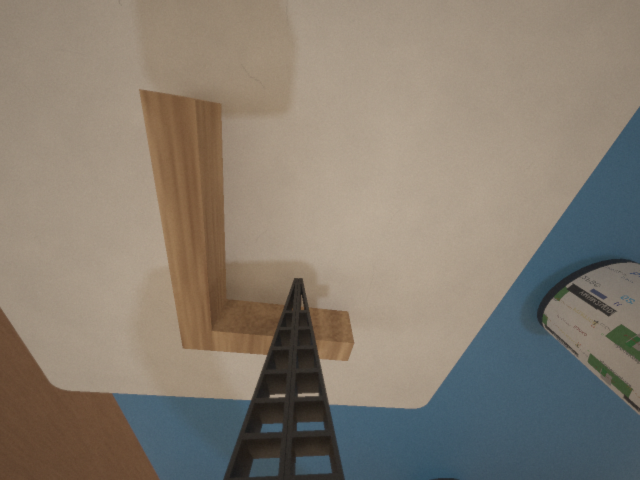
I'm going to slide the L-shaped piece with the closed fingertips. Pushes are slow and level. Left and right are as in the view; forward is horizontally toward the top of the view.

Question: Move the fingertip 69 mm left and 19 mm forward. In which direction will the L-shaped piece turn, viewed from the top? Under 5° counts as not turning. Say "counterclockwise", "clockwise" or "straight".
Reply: straight

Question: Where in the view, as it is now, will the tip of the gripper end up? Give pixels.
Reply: (185, 262)

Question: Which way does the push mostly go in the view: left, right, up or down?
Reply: left

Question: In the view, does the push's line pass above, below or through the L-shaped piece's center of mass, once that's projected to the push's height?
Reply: Through it
